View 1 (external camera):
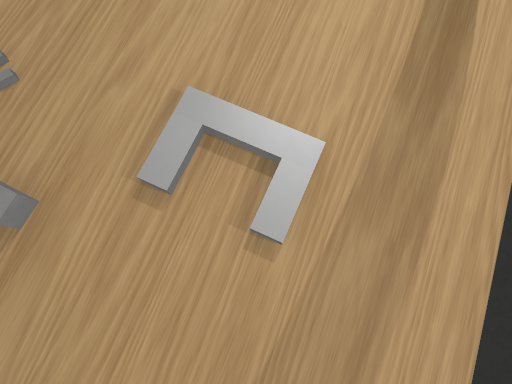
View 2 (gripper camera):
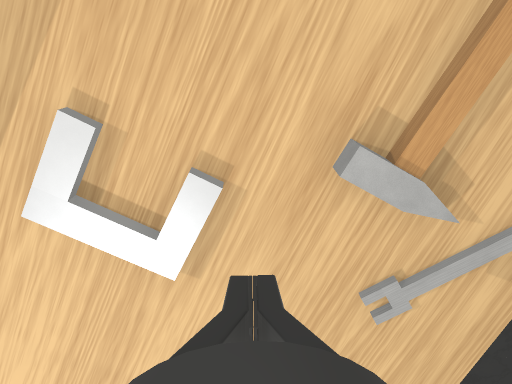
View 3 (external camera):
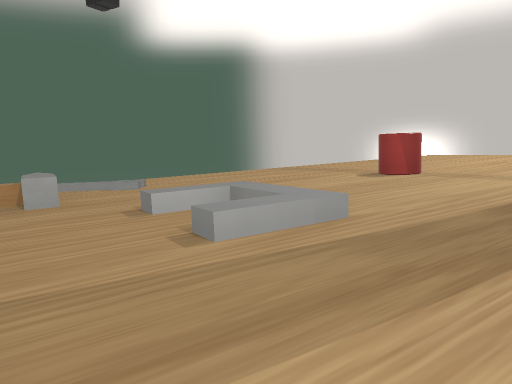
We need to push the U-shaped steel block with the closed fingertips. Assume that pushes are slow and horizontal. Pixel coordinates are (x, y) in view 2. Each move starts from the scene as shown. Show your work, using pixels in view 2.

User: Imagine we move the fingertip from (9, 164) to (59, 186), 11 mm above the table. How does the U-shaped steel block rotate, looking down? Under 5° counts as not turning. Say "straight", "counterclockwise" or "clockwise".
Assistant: Center of mass: (119, 208)
Looking along the push, its line passes 2 mm right of the center of mass.
That leaves almost no lever to turn it.
Answer: straight

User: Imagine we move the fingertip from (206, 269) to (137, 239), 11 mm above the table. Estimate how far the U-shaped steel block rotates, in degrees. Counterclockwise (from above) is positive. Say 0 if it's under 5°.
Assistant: Center of mass: (119, 208)
Looking along the push, its line passes 19 mm left of the center of mass.
Pushing on the left turns it clockwise.
Answer: -11

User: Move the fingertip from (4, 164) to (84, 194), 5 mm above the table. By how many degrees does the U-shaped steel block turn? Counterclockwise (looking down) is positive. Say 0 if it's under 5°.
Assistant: Center of mass: (119, 208)
Looking along the push, its line passes 1 mm right of the center of mass.
That leaves almost no lever to turn it.
Answer: 0

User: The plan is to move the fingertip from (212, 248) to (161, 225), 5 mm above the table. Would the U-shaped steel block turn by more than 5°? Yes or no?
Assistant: Center of mass: (119, 208)
Looking along the push, its line passes 1 mm left of the center of mass.
That leaves almost no lever to turn it.
Answer: No
